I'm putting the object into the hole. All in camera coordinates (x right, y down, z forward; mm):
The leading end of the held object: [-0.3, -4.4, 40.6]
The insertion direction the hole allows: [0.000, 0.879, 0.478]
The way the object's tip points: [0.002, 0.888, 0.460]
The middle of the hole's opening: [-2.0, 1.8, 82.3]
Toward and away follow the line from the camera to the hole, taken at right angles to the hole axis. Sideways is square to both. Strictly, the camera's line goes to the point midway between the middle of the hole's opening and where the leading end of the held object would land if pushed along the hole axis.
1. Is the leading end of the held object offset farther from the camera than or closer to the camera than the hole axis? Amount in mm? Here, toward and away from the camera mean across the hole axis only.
Closer, 33.7 mm
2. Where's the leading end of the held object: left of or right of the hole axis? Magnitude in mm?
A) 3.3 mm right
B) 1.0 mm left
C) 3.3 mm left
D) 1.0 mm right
D
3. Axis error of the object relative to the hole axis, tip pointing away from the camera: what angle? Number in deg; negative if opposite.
-1
